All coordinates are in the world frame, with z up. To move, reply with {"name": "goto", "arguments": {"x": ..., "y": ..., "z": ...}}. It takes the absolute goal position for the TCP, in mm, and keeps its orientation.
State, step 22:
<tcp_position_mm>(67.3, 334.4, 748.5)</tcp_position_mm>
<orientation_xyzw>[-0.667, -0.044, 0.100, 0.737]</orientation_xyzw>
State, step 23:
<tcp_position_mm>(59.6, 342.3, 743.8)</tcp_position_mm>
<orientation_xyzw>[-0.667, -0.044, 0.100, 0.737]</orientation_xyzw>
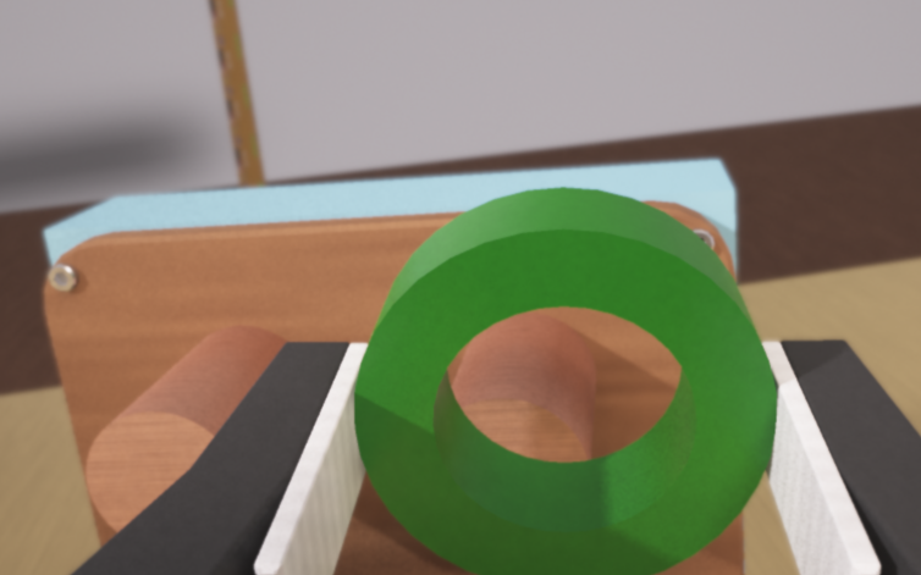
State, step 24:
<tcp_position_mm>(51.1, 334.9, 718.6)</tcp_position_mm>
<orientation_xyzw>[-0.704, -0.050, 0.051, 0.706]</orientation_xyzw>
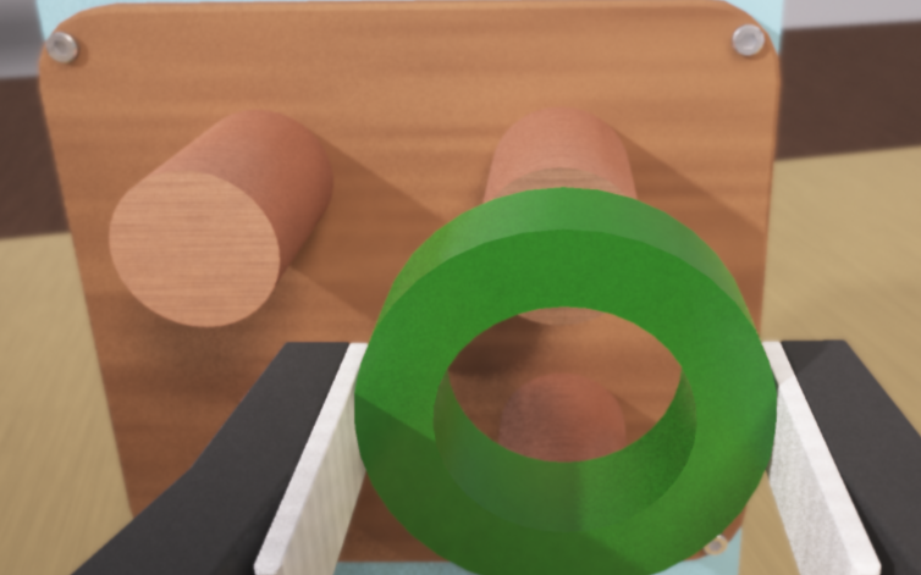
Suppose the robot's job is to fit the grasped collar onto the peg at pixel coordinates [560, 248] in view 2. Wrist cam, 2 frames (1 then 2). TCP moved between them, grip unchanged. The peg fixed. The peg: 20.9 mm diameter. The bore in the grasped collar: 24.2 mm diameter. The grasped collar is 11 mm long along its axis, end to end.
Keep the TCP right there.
{"name": "goto", "arguments": {"x": 51.1, "y": 334.9, "z": 718.6}}

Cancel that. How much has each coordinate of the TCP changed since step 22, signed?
(-16.2, 0.5, -29.9)

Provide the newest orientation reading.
[-0.704, -0.050, 0.051, 0.706]
